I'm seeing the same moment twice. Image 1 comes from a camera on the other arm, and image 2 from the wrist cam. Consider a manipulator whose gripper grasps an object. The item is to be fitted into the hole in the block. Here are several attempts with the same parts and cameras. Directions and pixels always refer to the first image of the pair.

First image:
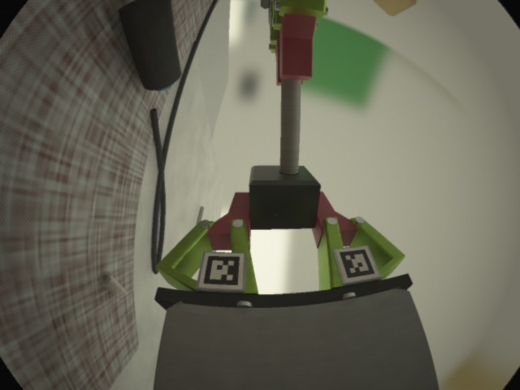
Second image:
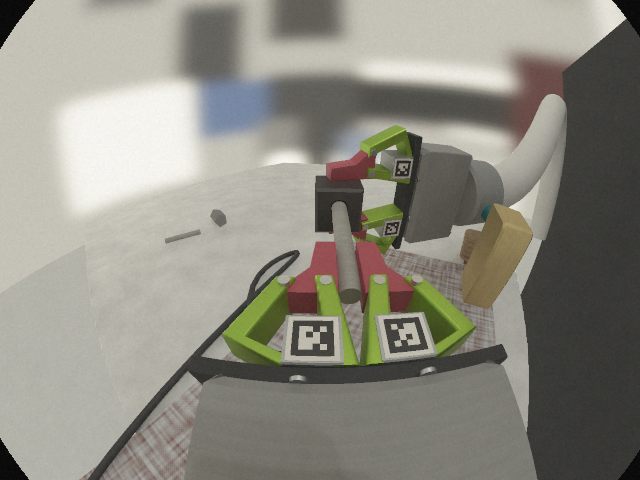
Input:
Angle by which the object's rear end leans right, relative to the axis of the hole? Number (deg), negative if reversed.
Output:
0

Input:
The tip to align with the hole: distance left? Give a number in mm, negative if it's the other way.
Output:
0.0

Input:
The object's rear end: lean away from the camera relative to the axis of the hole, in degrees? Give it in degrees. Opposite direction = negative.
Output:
0

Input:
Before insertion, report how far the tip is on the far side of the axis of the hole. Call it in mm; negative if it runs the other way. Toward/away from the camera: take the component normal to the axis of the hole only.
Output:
0.0

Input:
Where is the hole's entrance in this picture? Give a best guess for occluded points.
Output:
(288, 171)

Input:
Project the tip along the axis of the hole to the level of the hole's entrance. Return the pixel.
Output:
(288, 171)

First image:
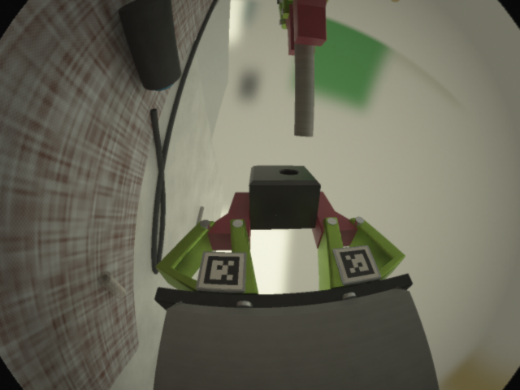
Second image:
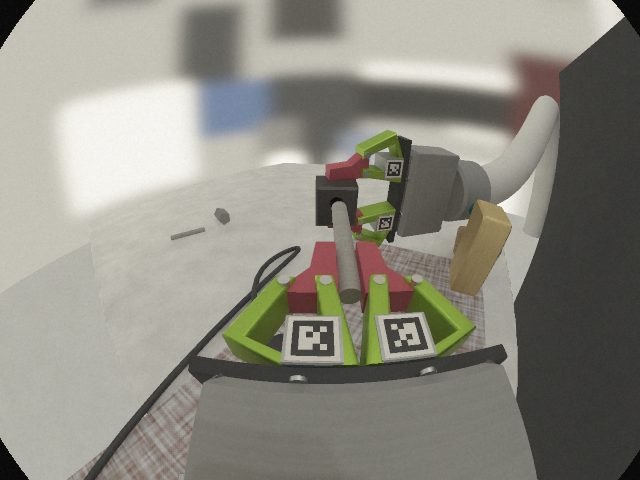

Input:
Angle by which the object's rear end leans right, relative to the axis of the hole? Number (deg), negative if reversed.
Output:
0

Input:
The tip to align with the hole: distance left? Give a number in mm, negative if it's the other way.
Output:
6.6

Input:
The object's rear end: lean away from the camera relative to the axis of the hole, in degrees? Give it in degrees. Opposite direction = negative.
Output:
0

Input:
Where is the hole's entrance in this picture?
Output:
(288, 171)

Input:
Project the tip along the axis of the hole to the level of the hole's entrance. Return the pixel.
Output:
(301, 172)

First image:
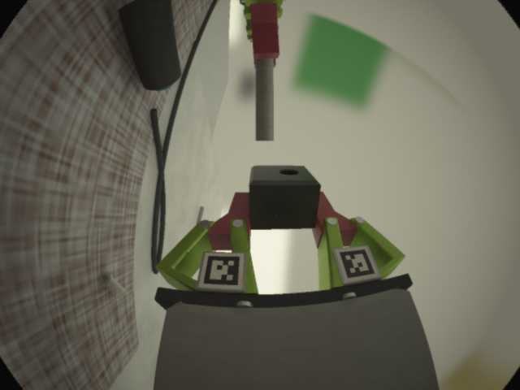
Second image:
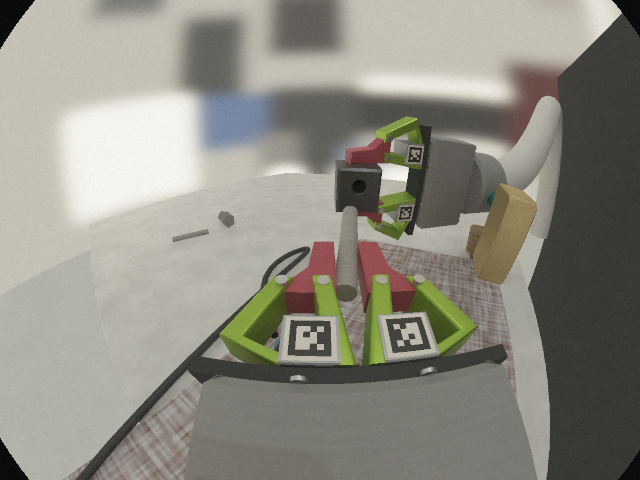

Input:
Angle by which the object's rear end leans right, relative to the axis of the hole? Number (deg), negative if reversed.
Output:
0

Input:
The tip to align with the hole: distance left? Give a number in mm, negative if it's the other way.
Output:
-13.0

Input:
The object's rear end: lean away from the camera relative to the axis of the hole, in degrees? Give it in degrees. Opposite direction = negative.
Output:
7

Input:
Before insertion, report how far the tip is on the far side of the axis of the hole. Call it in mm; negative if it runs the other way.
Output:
6.1

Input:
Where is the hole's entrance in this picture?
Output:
(288, 171)

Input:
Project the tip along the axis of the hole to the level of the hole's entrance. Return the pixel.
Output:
(264, 168)

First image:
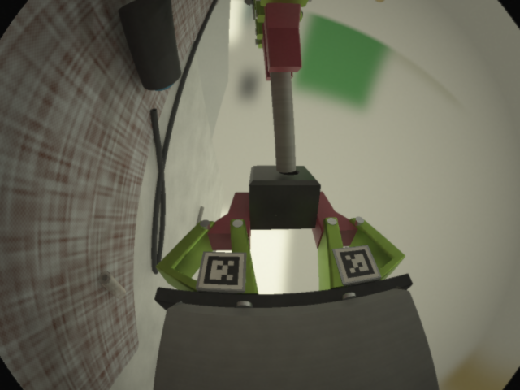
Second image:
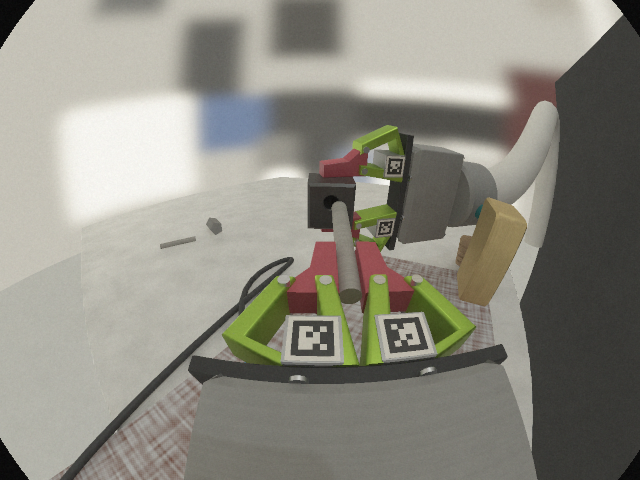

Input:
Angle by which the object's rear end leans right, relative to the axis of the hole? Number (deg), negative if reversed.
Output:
-4

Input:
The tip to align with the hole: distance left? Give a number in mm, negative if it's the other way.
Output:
-1.5

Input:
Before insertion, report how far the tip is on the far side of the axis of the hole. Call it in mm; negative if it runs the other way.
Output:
-5.2

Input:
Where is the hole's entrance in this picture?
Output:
(288, 171)

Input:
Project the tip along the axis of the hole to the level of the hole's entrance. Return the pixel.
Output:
(285, 174)

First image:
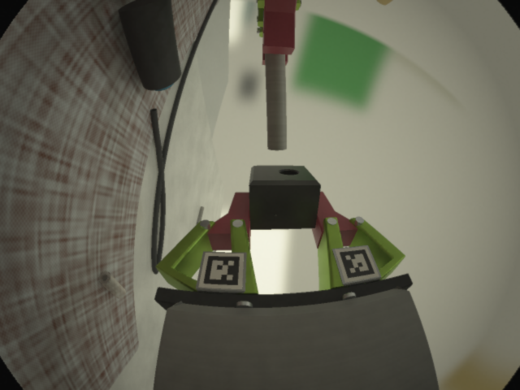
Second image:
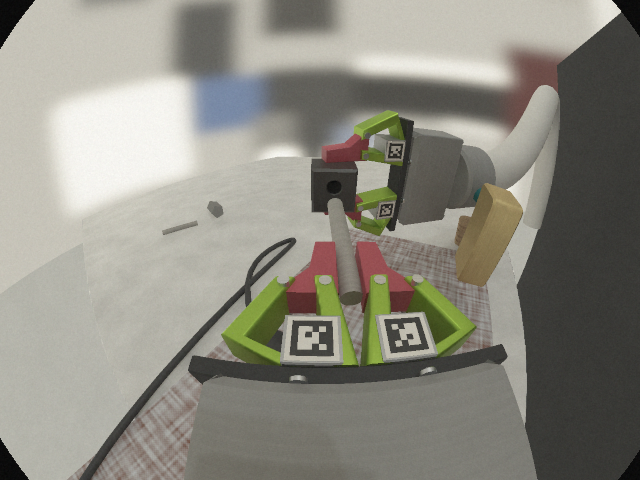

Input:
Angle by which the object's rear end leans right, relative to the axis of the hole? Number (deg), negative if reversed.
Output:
-1

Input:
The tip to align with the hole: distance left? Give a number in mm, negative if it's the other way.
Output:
-6.3

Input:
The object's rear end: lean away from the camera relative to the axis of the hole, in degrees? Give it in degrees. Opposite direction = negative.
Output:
-2

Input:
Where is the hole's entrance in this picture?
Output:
(288, 171)

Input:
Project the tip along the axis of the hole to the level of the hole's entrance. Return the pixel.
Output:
(276, 171)
